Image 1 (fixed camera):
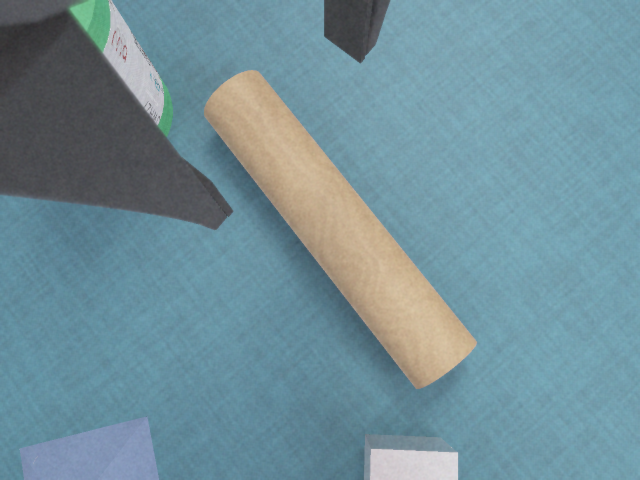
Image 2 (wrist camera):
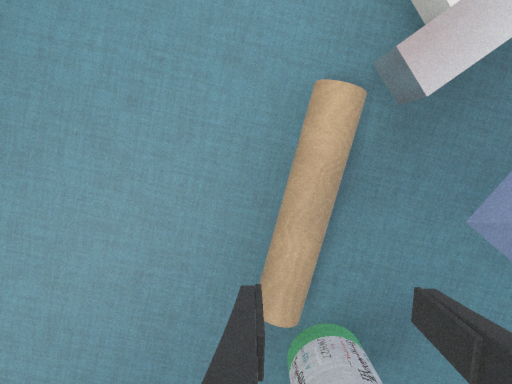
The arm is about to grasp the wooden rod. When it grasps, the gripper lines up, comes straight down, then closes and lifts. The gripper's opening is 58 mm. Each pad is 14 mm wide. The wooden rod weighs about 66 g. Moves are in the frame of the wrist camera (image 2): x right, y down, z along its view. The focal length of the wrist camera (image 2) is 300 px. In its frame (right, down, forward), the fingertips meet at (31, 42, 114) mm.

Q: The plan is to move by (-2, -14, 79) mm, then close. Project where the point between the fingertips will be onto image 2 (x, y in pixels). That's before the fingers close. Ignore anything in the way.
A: (300, 235)

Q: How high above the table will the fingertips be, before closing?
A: 12 mm

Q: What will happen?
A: It's held firmly, and lifts cleanly.

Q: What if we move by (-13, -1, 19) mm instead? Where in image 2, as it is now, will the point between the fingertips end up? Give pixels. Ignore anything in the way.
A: (295, 284)

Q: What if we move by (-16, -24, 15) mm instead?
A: (290, 235)

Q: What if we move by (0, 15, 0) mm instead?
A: (336, 342)

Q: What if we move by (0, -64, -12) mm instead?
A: (346, 129)
